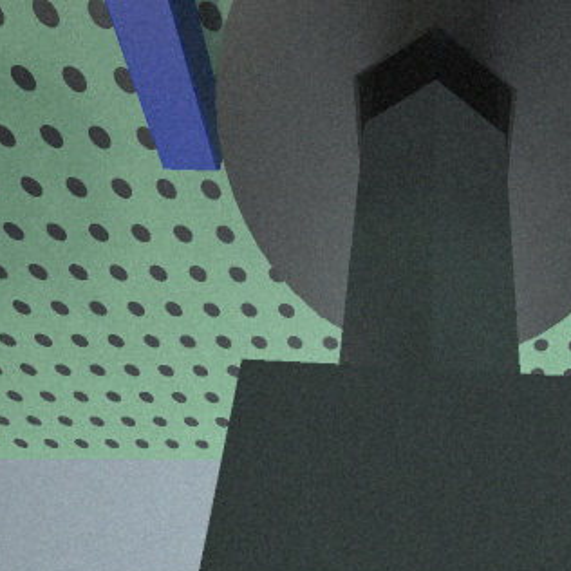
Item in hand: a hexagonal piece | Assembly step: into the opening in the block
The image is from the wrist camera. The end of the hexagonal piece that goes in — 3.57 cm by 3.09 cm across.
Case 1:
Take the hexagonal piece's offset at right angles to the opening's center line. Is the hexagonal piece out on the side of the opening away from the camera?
No
